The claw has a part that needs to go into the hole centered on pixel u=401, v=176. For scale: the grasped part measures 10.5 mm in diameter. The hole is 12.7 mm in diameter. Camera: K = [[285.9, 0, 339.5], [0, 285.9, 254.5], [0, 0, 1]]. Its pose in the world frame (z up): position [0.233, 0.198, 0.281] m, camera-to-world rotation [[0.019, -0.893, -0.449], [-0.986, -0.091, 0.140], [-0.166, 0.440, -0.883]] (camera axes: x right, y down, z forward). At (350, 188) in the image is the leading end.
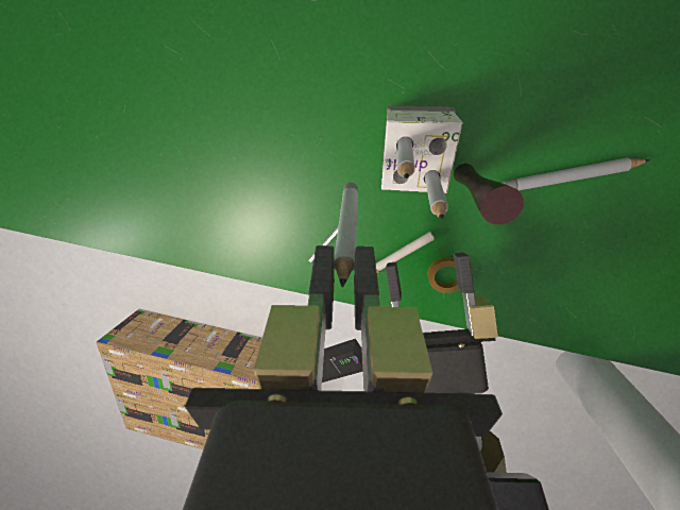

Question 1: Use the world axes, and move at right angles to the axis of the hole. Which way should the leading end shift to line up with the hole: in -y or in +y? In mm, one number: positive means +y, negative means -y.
-36.2
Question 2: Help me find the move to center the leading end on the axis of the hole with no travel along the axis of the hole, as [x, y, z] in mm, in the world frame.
[0.3, -36.2, 0.0]
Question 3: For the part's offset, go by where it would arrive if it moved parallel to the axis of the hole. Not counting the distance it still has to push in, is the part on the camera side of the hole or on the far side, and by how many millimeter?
On the far side, 3.6 mm.
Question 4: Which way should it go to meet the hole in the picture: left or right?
Right
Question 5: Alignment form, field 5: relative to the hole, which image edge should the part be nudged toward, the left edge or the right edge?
Right edge
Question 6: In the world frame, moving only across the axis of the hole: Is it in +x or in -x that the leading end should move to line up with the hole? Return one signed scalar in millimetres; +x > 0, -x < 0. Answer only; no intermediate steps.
0.3
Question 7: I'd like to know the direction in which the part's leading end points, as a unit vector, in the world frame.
[0.16, 0.10, -0.98]
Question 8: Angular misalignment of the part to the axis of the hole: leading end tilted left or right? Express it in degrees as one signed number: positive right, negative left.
-6
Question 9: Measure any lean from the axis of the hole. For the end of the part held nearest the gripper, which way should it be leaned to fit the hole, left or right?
left
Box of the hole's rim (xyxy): [393, 168, 409, 183]
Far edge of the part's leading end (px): (350, 194)
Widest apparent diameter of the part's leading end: 12 px
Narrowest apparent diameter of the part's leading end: 11 px
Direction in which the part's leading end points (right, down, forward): [0.06, -0.58, 0.81]
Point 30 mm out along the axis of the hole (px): (401, 191)
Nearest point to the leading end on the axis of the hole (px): (401, 191)
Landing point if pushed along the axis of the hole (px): (355, 174)
